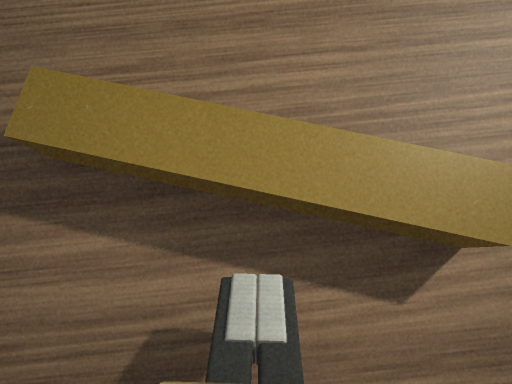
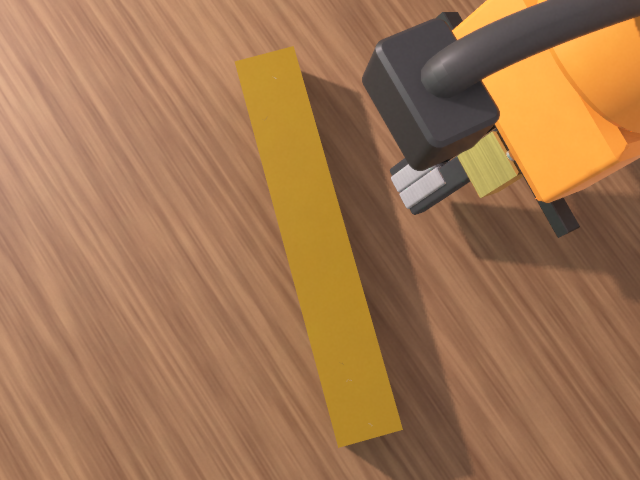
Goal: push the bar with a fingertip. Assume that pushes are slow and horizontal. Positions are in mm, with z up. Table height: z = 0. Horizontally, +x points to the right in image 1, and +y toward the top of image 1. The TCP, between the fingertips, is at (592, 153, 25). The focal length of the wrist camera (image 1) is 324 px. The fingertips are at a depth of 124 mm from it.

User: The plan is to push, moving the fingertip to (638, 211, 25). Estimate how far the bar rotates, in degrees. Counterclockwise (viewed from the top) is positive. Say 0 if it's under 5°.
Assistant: 20

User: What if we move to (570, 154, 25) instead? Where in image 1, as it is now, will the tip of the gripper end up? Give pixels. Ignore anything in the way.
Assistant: (198, 284)

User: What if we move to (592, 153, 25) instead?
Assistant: (256, 284)

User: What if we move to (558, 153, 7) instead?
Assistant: (177, 282)
